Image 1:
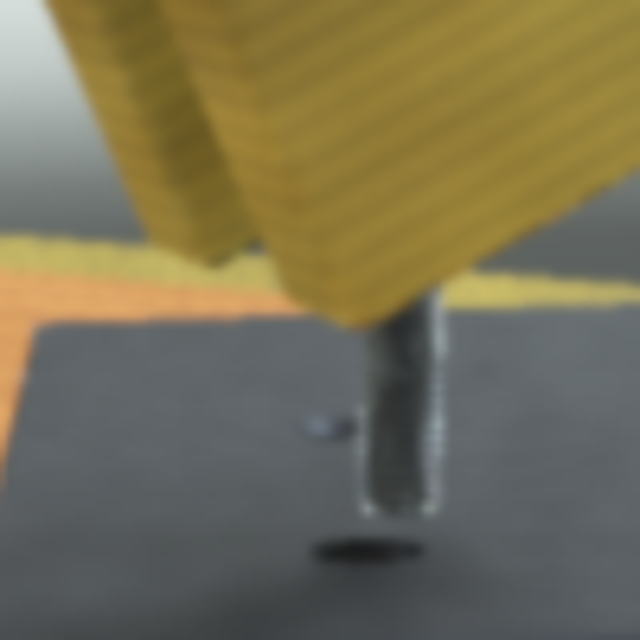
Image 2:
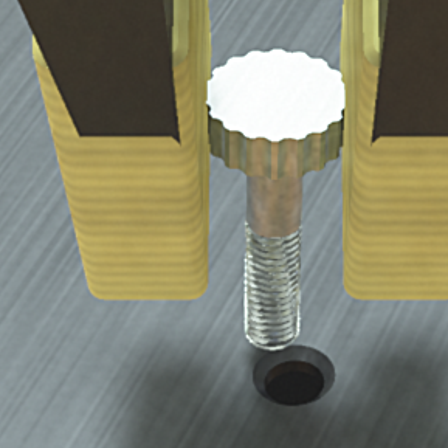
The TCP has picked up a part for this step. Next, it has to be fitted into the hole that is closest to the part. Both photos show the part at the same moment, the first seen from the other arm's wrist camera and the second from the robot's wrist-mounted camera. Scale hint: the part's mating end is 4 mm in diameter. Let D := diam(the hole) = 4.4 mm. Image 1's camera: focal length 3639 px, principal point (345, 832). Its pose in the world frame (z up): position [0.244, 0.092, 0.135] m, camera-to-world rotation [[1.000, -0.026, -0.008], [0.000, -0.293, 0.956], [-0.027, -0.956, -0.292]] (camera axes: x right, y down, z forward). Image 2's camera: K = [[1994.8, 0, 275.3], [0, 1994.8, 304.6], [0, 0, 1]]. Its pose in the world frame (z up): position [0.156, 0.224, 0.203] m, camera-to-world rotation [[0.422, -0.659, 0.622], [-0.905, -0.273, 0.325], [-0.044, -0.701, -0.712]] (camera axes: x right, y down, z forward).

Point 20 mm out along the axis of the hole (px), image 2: (282, 168)
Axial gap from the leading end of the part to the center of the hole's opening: 1.7 mm
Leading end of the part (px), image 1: (398, 505)
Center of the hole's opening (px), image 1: (364, 551)
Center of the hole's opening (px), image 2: (293, 375)
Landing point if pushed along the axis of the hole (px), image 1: (399, 539)
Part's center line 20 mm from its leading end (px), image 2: (275, 117)
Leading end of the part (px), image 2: (271, 332)
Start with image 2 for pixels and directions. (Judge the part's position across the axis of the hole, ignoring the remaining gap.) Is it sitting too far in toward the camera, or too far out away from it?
Too far out away from it
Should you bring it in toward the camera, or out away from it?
In toward the camera
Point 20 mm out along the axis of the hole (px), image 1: (353, 142)
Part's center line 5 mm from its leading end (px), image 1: (401, 407)
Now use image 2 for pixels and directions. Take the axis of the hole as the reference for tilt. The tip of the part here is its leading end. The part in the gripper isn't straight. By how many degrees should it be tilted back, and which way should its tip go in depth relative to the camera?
2°, tip away from the camera
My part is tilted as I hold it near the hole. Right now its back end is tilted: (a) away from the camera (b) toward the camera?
a
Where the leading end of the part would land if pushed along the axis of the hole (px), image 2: (272, 348)
